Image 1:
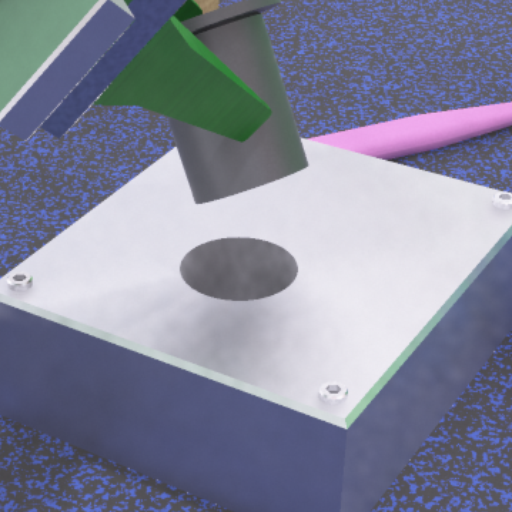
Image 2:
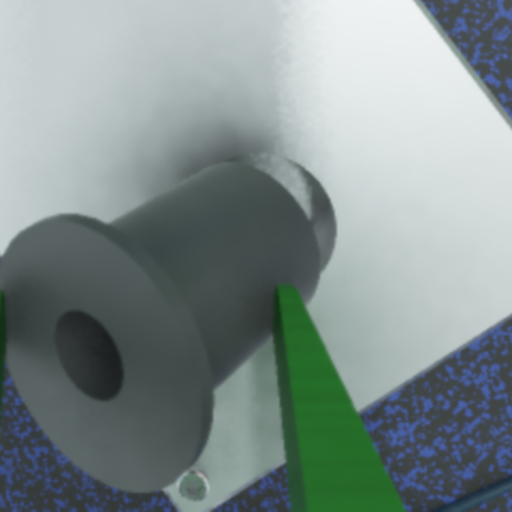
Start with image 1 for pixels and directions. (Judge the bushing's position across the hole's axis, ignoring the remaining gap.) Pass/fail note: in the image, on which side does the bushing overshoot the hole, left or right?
Right
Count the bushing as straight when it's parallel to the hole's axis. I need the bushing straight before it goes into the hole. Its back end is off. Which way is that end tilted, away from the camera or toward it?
Away from the camera.
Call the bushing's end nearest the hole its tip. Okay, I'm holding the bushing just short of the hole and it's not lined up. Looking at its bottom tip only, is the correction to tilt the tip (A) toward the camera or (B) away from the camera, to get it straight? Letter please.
B
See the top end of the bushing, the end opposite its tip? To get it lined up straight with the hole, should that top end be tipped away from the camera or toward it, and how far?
Toward the camera, 25 degrees.
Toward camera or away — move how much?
2 mm toward the camera.
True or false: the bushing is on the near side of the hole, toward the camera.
False
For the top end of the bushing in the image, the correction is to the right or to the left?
right
